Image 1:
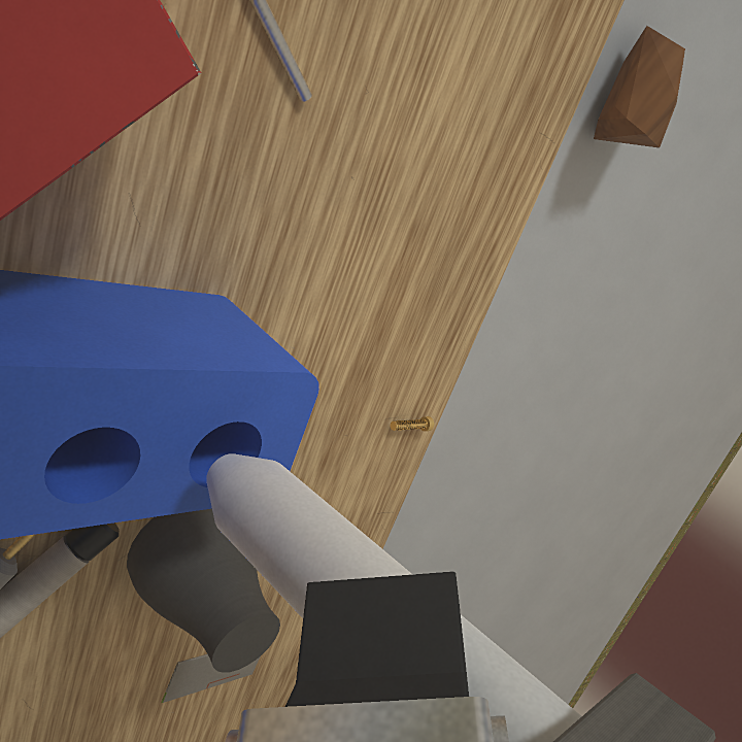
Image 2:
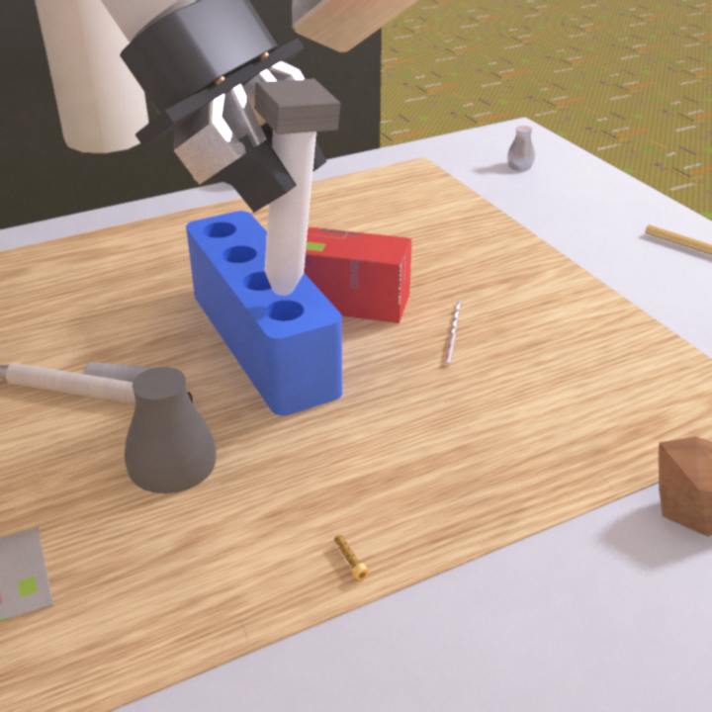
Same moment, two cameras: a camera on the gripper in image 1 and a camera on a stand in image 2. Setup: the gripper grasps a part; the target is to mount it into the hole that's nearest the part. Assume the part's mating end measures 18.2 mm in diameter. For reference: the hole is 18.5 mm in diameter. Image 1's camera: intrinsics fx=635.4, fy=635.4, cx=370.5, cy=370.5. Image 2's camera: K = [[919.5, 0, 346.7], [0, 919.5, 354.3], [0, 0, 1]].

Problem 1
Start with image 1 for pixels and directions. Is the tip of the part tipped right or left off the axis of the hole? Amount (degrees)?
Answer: 6° left
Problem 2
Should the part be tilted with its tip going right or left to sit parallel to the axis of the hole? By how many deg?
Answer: 6° right
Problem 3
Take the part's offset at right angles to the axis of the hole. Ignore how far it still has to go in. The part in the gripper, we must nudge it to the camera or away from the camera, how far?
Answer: Away from the camera, 5 mm.
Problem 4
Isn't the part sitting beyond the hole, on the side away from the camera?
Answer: No
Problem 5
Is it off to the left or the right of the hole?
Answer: left
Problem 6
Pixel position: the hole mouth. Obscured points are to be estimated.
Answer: (226, 455)
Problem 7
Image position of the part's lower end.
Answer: (225, 472)
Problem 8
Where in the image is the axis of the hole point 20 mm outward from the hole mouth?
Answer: (269, 508)
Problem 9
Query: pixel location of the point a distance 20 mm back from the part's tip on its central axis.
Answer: (277, 522)
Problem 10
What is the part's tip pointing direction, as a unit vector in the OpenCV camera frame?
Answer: [-0.67, -0.39, 0.63]
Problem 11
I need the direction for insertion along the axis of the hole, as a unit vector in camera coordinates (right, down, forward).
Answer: [-0.60, -0.48, 0.64]
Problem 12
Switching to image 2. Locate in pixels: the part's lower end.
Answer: (282, 290)
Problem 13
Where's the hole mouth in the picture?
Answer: (284, 310)
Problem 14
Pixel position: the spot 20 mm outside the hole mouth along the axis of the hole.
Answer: (282, 274)
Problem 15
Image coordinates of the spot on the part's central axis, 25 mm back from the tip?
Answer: (286, 244)
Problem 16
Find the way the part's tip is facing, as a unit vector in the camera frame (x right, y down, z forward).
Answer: [-0.10, 0.80, 0.59]
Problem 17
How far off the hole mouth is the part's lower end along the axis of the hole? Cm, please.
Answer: 0.8 cm
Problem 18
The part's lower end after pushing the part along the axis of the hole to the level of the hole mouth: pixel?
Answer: (283, 304)
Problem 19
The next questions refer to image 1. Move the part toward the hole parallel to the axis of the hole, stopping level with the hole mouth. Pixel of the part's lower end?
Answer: (209, 451)
